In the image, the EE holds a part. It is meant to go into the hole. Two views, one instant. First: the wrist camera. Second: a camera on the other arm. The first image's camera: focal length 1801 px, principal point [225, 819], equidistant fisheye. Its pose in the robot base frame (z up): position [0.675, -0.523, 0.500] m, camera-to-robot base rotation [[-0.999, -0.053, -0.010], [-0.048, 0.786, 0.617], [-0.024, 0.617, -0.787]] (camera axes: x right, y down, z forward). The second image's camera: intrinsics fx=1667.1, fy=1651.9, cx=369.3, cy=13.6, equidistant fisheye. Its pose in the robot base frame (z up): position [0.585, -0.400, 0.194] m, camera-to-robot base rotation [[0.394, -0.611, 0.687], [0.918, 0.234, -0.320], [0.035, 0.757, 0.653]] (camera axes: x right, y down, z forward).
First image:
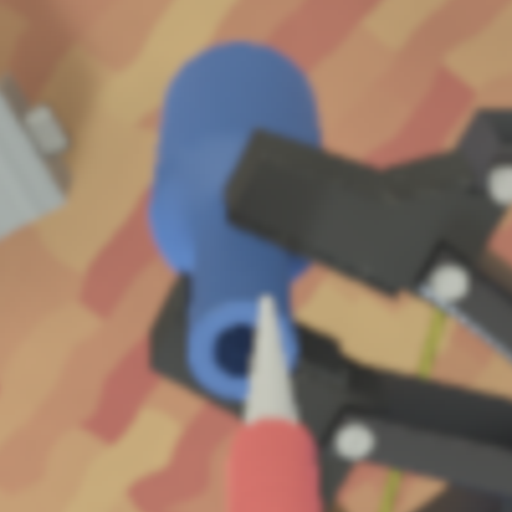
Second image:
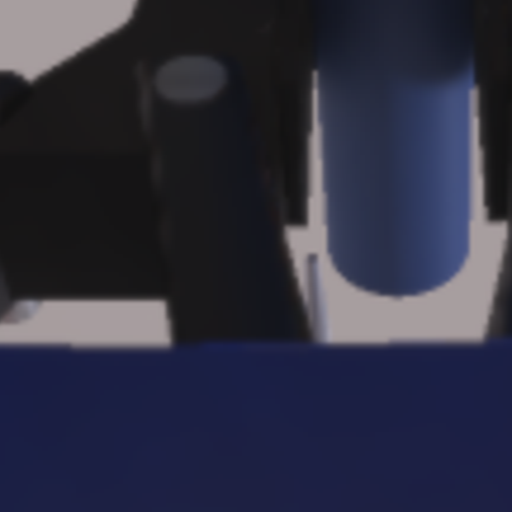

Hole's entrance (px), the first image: [242, 351]
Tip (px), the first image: [266, 300]
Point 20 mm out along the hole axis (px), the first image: [242, 425]
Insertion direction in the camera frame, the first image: [0.01, -0.62, 0.79]
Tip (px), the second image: [312, 258]
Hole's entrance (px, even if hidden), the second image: [398, 246]
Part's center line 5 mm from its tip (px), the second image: [315, 293]
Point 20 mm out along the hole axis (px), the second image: [402, 383]
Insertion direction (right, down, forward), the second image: [-0.03, -0.77, -0.64]
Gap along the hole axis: 2.1 mm
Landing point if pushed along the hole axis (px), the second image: [310, 242]
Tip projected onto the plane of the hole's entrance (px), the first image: [266, 293]
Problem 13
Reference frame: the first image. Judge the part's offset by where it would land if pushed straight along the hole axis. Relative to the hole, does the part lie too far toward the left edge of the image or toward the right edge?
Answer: It lies too far toward the right edge.
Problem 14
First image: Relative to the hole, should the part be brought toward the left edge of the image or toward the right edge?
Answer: It should be brought toward the left edge.
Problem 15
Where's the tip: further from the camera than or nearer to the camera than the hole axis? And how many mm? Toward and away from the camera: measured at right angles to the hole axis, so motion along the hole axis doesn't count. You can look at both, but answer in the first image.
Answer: Nearer, 7.2 mm
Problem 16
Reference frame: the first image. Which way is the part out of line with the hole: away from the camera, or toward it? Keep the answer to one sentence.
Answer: It is out of line toward the camera.
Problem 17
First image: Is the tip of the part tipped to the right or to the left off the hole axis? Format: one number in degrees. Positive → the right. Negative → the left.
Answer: 0.1
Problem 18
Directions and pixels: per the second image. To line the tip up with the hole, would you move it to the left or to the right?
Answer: Right
